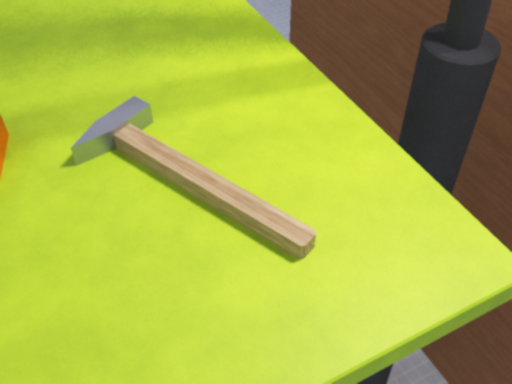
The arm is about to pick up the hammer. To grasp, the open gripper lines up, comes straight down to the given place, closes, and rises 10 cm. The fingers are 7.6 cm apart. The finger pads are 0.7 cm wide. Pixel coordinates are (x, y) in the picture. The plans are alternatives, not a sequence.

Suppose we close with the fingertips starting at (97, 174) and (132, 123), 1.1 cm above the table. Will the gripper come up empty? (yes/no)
yes

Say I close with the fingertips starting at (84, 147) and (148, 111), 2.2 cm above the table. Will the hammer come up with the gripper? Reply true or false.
false

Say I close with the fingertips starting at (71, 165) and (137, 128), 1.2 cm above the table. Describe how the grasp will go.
It's held firmly, and lifts cleanly.
